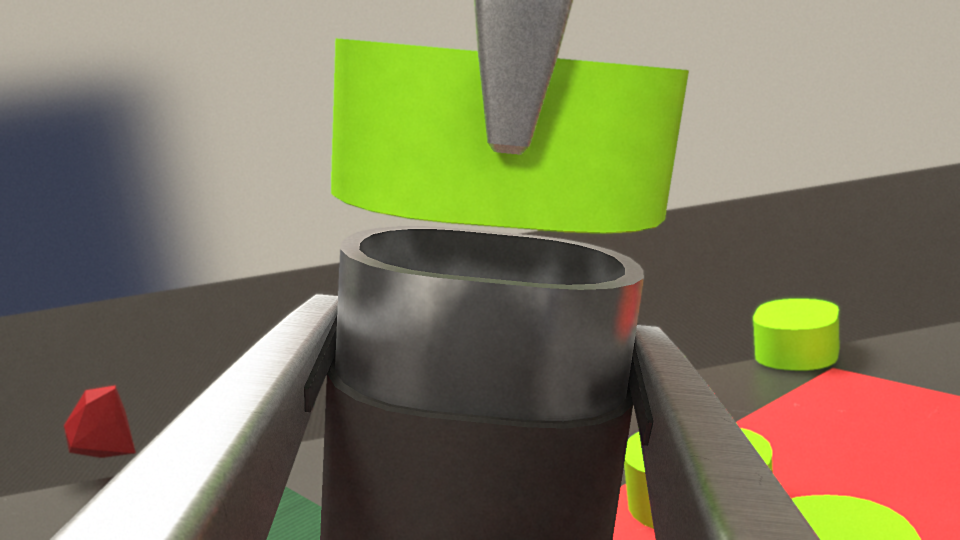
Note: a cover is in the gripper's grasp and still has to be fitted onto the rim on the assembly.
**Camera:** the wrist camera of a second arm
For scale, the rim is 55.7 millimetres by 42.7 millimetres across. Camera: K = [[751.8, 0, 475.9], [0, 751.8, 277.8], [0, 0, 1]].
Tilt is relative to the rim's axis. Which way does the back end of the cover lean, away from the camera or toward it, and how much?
Toward the camera, 2 degrees.
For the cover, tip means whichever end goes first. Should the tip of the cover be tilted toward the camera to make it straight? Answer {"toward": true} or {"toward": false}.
{"toward": true}
